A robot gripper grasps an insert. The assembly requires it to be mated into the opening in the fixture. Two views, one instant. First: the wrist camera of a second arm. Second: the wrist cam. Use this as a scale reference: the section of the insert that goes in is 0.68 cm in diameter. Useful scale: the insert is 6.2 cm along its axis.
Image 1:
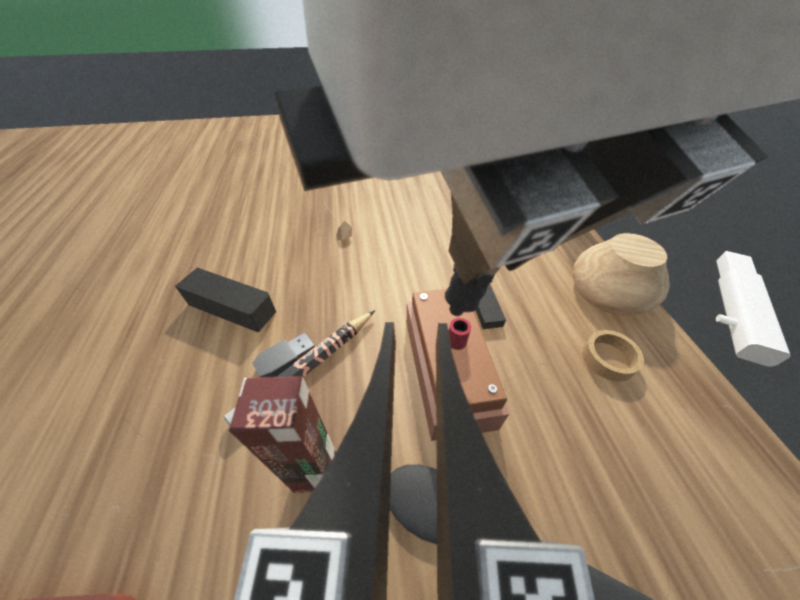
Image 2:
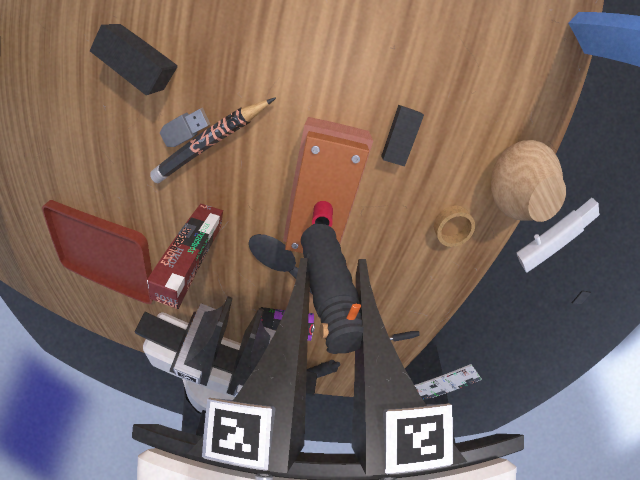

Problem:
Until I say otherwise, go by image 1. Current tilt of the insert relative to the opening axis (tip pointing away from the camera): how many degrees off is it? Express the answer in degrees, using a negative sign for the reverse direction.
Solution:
-8
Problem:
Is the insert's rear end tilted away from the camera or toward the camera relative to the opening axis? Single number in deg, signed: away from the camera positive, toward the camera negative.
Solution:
8
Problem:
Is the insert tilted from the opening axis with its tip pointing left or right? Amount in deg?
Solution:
left, 10°
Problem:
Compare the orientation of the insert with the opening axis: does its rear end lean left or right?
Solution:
right
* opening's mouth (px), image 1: (460, 326)
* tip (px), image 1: (455, 311)
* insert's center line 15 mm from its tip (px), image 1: (466, 288)
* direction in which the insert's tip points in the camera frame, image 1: [-0.21, 0.70, 0.68]
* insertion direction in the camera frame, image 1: [0.00, 0.66, 0.75]
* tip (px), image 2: (315, 228)
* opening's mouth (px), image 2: (322, 222)
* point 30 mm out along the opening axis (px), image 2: (319, 262)
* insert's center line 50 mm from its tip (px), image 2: (339, 313)
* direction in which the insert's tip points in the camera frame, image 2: [-0.17, -0.60, 0.78]
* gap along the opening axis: 0.91 cm
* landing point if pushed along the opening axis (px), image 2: (316, 218)
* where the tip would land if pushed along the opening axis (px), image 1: (453, 323)
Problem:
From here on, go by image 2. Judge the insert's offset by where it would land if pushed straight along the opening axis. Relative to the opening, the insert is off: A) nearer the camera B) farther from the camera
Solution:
A
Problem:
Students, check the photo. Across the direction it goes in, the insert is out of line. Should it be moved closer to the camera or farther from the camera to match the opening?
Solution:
Farther
